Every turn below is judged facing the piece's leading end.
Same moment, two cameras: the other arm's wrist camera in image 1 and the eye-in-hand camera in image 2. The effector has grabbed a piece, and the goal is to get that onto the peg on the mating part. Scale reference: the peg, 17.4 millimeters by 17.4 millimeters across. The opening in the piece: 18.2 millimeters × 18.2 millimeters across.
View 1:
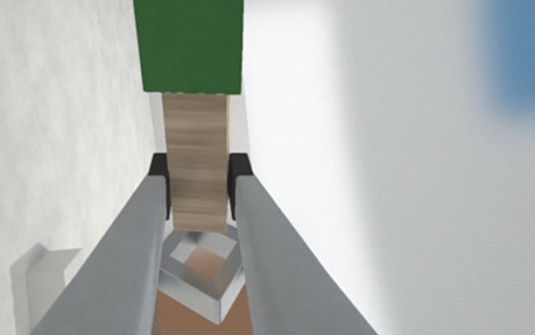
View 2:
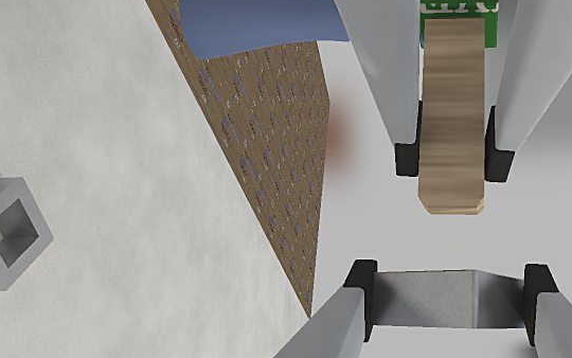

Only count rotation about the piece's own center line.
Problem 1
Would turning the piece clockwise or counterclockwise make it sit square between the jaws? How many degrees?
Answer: Counterclockwise, 30°

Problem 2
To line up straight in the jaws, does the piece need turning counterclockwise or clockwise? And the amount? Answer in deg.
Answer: Counterclockwise, 30°
